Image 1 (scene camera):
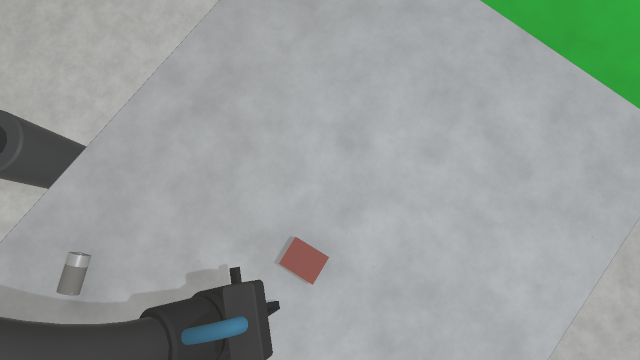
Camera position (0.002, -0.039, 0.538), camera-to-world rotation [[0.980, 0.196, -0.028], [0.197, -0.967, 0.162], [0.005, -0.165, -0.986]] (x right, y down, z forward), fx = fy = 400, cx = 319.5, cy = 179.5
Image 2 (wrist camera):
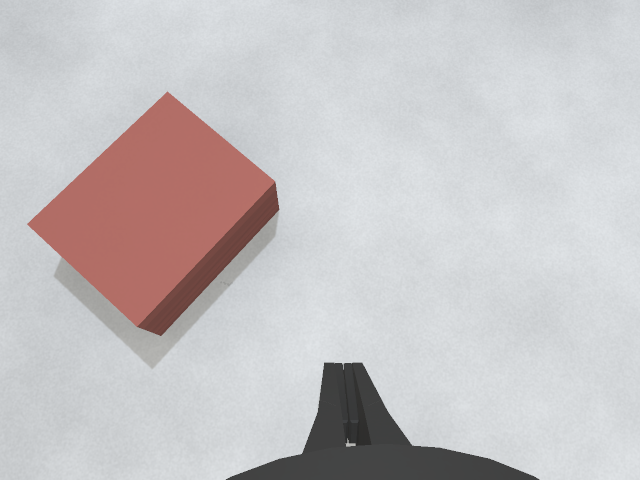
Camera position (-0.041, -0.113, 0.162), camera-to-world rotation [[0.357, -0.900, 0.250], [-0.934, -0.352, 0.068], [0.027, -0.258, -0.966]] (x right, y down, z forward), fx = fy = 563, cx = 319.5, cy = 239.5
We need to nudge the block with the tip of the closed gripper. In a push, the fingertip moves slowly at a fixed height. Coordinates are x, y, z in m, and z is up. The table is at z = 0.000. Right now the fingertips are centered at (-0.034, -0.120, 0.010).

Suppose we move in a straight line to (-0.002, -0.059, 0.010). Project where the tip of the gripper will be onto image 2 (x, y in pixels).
(178, 187)

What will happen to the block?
It slides, and turns counterclockwise by about 30° (seen from above).

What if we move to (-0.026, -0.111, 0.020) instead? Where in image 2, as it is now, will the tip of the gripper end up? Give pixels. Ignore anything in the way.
(319, 329)
